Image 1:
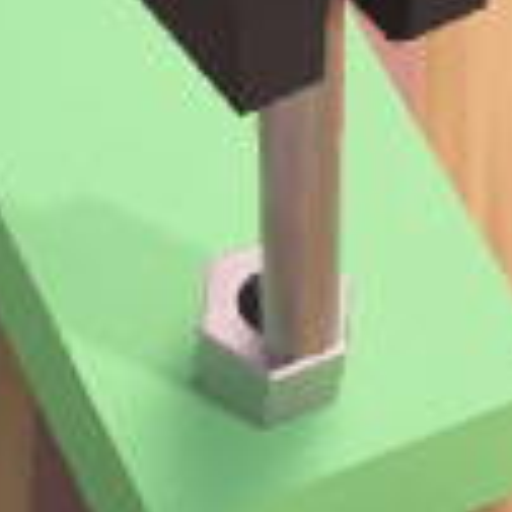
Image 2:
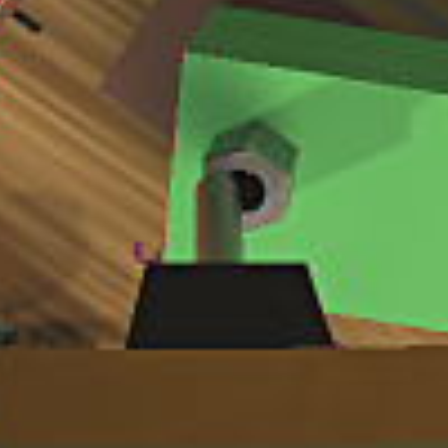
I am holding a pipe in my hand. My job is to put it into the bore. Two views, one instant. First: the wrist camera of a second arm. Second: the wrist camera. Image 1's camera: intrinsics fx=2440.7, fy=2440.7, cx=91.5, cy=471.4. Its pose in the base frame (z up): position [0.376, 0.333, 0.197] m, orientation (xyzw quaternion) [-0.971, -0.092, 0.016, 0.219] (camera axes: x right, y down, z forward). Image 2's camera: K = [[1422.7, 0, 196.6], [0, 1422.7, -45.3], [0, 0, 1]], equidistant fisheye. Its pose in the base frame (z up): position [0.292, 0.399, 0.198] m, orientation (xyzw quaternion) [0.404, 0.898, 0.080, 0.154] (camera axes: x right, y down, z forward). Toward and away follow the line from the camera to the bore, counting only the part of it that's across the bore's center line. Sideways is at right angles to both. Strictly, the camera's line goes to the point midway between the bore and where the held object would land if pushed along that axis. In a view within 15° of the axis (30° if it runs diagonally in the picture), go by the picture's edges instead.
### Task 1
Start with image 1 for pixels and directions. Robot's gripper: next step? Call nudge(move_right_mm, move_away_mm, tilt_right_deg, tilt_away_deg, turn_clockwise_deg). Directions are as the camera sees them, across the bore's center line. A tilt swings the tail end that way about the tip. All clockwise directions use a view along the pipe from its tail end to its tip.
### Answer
nudge(-2.2, 2.4, 7, -10, 0)
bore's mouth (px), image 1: (277, 302)
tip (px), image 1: (300, 328)
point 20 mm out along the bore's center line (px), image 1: (299, 163)
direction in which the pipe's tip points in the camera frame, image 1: [0.07, 0.60, 0.80]
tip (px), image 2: (217, 193)
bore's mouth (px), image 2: (242, 192)
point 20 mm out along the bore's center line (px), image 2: (211, 261)
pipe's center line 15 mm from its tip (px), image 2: (218, 248)
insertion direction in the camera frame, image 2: [0.21, -0.27, 0.94]
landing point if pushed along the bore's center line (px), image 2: (218, 190)
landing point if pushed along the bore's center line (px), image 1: (300, 333)
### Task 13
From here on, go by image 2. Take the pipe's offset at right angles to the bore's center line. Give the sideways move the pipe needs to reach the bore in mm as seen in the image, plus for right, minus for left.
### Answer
+3.0 mm
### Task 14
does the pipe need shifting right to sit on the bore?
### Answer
yes
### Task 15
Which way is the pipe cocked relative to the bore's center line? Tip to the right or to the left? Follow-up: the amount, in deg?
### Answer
left, 12 degrees
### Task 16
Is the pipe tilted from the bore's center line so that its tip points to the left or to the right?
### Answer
left
